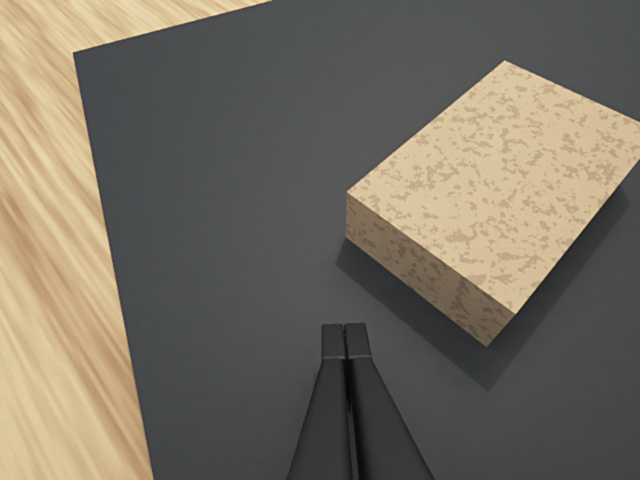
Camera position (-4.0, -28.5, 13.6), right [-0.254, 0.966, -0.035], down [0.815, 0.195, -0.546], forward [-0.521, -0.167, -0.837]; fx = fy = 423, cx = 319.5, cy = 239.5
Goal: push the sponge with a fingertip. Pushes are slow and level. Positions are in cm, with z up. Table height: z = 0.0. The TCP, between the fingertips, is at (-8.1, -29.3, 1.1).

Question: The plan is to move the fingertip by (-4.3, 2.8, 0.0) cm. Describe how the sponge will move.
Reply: It slides along with almost no turn.

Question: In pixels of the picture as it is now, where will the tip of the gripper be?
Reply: (452, 248)

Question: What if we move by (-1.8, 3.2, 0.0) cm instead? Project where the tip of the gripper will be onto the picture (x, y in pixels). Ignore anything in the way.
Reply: (457, 317)

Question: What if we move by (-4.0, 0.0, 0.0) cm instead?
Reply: (369, 240)

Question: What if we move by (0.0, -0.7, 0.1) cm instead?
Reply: (321, 343)
